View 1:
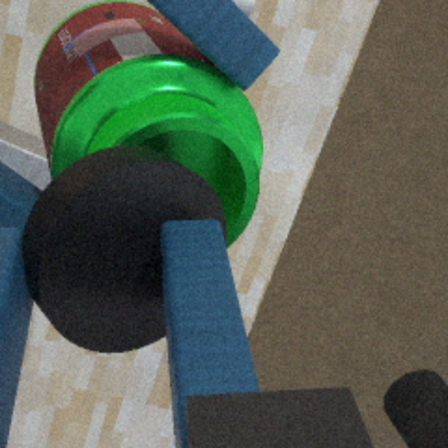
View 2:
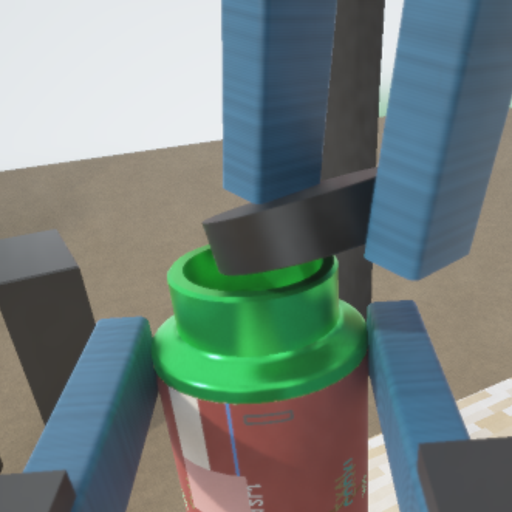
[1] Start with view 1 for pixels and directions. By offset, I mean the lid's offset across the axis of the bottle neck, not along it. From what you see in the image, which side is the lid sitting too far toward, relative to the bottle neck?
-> The left
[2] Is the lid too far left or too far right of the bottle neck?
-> left
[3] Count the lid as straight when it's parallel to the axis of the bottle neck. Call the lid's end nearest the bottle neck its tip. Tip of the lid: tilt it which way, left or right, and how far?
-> 17° to the right
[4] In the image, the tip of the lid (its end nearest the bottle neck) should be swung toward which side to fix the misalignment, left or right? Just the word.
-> right
